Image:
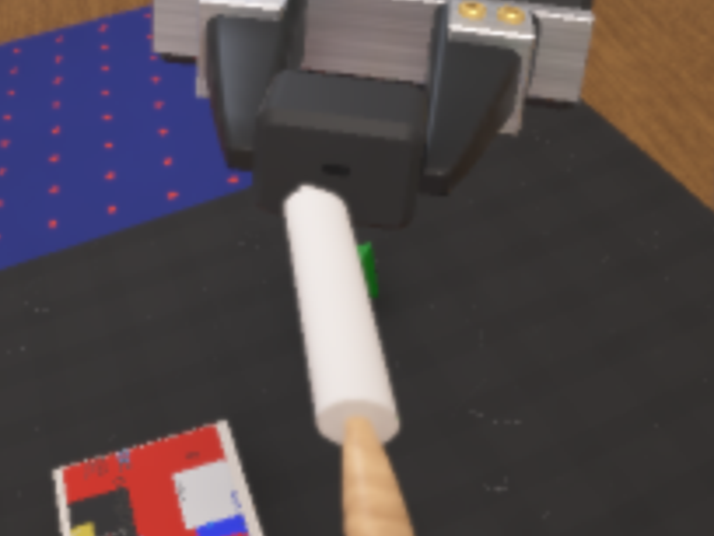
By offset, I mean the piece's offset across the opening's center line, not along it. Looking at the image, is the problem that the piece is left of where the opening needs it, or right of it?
It's left of it.
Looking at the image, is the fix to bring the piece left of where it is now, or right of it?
The fix is to bring it right.
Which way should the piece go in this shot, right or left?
It should go right.
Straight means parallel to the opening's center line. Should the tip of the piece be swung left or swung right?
It should be swung right.
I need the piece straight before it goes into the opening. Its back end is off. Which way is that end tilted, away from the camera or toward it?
Toward the camera.
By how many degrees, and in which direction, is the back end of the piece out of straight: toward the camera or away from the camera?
3°, toward the camera
